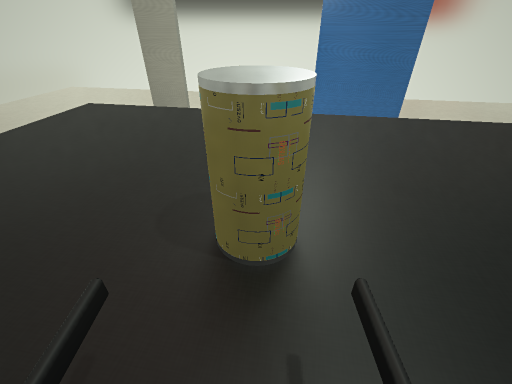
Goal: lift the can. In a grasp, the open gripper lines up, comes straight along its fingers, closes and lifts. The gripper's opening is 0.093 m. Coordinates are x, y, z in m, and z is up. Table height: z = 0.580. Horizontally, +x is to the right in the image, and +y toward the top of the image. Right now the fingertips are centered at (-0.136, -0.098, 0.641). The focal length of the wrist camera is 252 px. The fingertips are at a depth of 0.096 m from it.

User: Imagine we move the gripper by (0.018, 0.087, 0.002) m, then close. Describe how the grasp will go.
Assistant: It's held firmly, and lifts cleanly.

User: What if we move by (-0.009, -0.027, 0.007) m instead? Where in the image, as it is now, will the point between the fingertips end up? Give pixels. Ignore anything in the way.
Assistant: (185, 351)

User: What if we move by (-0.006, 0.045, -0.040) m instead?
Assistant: (229, 264)

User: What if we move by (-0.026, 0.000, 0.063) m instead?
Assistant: (108, 119)

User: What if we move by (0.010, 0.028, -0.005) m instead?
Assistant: (255, 241)

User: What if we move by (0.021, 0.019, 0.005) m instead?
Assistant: (282, 240)

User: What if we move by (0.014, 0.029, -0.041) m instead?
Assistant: (262, 287)

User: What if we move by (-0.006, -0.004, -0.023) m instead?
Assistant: (217, 328)
